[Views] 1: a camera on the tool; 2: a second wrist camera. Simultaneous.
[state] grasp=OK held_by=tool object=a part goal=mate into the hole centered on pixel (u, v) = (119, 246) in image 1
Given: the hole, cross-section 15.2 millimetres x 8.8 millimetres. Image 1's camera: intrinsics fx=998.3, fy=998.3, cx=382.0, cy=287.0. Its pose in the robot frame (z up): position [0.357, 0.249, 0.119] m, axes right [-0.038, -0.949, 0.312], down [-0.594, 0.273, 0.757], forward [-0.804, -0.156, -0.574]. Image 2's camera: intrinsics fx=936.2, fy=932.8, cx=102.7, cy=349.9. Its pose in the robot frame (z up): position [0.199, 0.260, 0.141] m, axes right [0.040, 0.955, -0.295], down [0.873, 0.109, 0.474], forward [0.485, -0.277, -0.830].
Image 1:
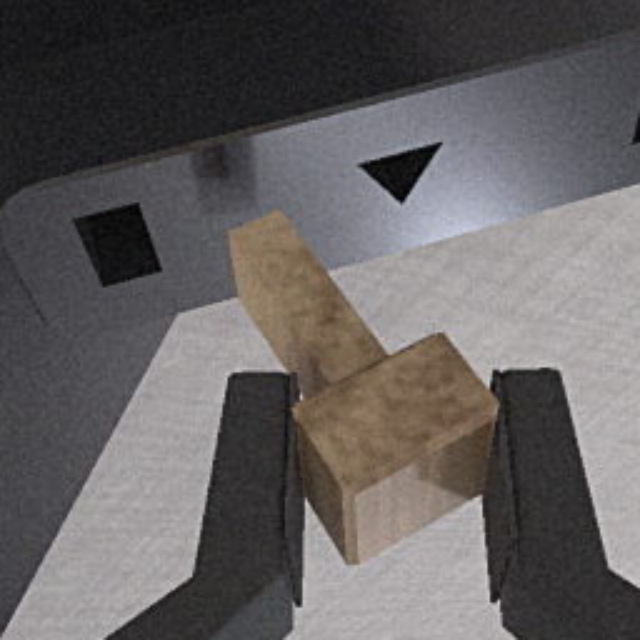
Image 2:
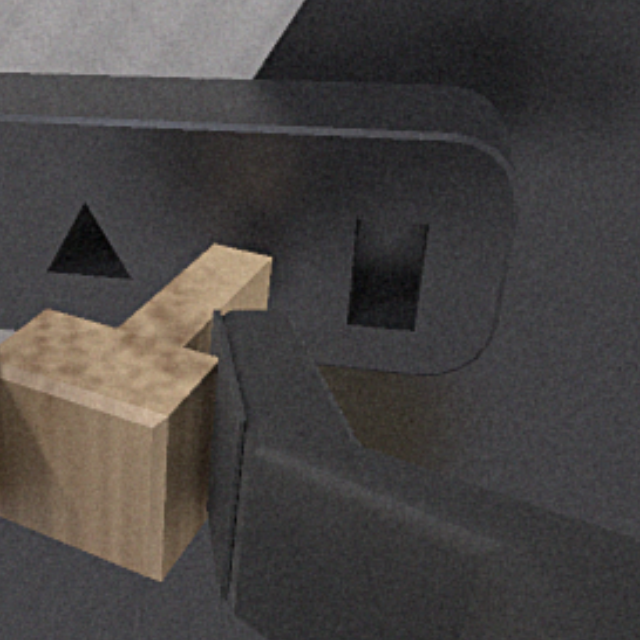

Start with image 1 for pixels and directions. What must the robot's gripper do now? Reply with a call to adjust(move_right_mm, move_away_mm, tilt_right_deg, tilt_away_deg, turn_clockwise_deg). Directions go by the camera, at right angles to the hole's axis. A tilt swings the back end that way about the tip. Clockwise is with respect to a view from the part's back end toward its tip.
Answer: adjust(-17.6, 1.4, -13, 1, -3)
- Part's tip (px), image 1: (259, 255)
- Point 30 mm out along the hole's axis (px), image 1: (159, 429)
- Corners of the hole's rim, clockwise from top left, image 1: (71, 219), (138, 201), (163, 271), (102, 288)
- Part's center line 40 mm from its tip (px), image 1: (419, 487)
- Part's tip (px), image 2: (238, 300)
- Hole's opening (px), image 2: (386, 276)
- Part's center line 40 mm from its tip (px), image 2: (73, 470)
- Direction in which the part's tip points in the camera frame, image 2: [0.50, -0.45, 0.74]
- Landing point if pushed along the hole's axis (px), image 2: (250, 272)
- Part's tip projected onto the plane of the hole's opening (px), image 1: (243, 208)
